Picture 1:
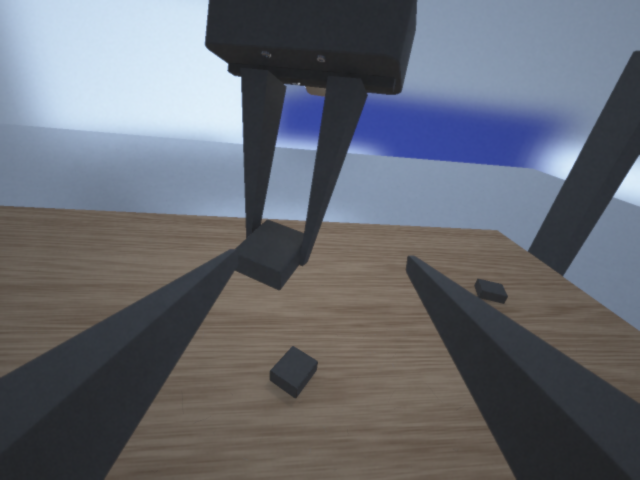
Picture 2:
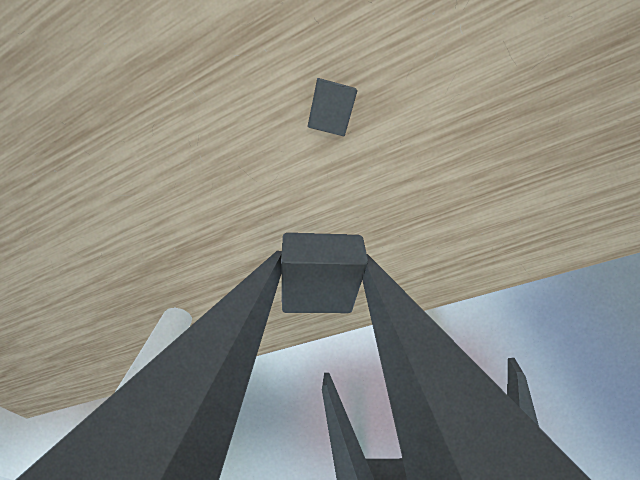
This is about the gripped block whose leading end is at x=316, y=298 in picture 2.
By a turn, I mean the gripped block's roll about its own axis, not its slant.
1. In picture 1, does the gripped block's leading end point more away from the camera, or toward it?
toward
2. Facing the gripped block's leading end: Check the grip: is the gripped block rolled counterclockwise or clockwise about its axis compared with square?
clockwise
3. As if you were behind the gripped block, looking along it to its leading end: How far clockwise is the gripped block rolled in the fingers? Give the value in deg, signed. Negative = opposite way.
-5
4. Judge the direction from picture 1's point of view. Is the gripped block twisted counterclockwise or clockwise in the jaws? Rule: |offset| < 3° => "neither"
clockwise
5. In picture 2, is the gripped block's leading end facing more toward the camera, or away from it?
away
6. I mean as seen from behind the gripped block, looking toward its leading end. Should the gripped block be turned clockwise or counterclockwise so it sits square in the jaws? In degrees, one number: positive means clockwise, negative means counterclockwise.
5
